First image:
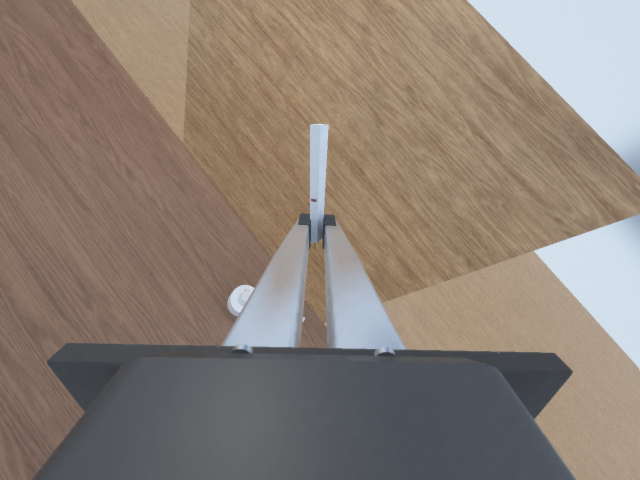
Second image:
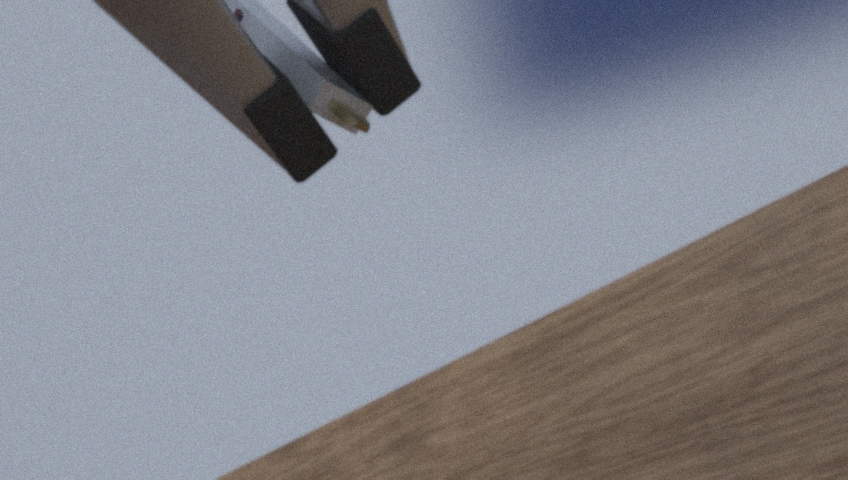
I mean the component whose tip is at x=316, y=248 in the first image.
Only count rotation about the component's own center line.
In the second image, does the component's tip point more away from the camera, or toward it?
toward
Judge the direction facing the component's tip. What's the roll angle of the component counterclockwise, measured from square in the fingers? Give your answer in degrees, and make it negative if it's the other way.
23
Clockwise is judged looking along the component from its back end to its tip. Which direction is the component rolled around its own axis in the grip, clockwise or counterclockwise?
clockwise
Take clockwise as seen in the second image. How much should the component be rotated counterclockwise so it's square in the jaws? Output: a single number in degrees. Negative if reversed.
-23
